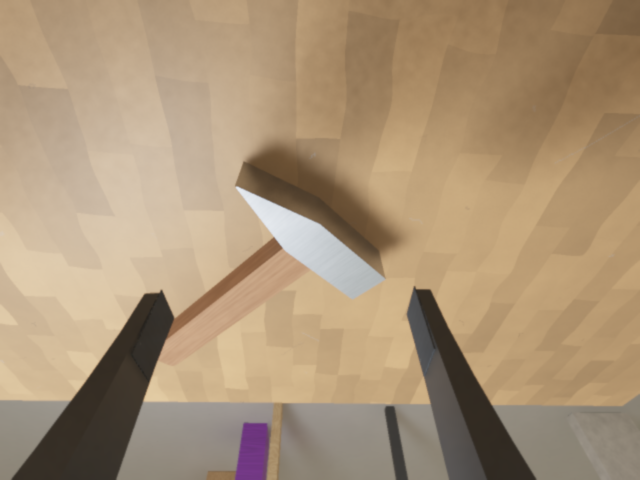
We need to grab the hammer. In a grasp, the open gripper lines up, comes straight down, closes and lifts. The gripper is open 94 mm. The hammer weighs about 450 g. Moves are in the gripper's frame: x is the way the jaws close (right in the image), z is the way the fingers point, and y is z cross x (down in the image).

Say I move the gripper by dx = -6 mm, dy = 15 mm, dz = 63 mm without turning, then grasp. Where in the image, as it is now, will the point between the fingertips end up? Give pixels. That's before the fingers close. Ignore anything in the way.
(285, 234)

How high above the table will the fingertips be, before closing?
14 mm

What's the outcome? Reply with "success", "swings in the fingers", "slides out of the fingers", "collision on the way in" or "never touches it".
success

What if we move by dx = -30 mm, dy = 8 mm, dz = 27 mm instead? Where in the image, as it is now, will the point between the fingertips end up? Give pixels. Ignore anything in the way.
(229, 269)

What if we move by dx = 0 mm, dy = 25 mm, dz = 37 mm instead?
(296, 278)

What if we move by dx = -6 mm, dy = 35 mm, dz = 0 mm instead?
(280, 352)

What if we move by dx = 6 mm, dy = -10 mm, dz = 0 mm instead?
(305, 284)

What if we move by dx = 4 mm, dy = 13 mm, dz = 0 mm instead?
(300, 322)

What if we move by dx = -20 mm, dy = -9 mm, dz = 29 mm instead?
(245, 237)

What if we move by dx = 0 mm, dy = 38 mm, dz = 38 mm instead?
(297, 292)

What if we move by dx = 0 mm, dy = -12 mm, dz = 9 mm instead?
(289, 263)
